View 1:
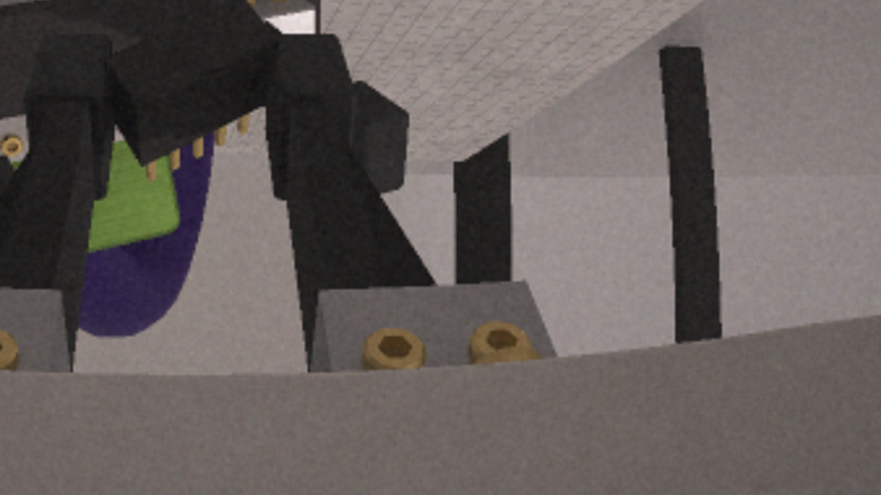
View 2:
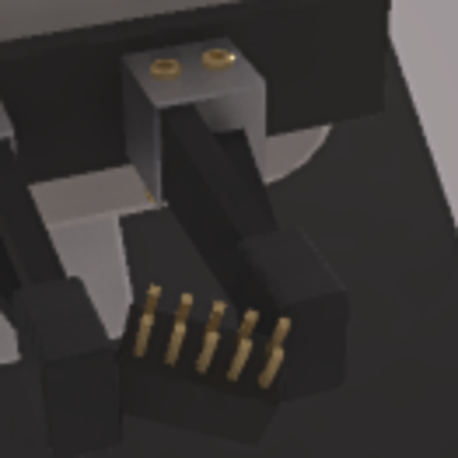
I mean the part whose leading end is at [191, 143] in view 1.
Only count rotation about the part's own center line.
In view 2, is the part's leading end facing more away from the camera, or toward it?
Toward

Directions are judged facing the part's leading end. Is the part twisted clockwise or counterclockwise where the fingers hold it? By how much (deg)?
Clockwise, 30.0°

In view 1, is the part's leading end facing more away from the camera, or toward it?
Away

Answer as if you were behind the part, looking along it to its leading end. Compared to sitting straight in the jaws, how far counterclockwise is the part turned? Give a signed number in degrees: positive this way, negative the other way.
30.0

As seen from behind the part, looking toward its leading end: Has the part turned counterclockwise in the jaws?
Yes

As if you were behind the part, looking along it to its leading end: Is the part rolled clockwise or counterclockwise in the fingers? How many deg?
Counterclockwise, 30.0°
